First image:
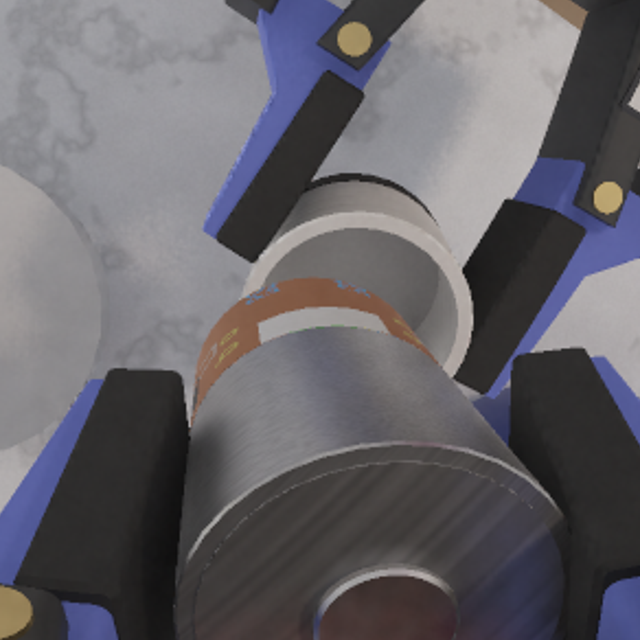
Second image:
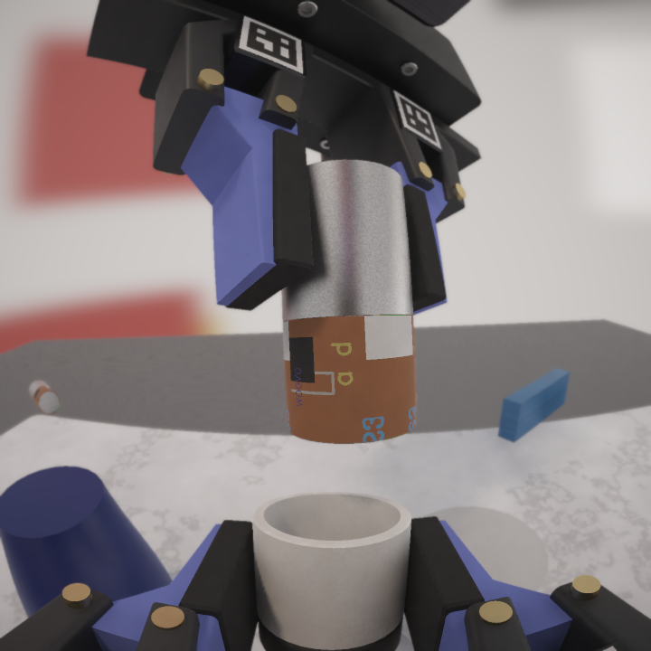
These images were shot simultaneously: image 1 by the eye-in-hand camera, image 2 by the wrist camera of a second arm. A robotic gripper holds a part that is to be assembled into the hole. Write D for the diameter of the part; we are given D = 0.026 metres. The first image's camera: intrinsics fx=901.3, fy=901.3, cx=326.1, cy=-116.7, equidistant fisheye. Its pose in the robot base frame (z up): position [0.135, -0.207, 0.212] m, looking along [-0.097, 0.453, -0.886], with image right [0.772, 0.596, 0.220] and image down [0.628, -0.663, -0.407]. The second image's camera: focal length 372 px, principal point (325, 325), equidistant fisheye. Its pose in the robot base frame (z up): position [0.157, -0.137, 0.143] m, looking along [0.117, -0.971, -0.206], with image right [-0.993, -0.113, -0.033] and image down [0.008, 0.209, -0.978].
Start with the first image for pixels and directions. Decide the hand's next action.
Tilt the part's tail end 7° left and 4° away from the camera, pivoting on its tip. Shift the part 6 mm right and 1 mm toward the camera. Then slide it straight in.
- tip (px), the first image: (310, 383)
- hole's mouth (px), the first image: (356, 323)
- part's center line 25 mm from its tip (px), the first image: (336, 470)
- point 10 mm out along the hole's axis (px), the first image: (358, 350)
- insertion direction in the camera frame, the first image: [0.00, 0.15, 0.99]
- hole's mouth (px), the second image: (332, 513)
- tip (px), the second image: (352, 426)
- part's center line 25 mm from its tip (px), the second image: (347, 302)
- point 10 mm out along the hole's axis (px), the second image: (332, 465)
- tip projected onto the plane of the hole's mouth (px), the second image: (350, 506)
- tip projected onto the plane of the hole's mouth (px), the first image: (313, 333)
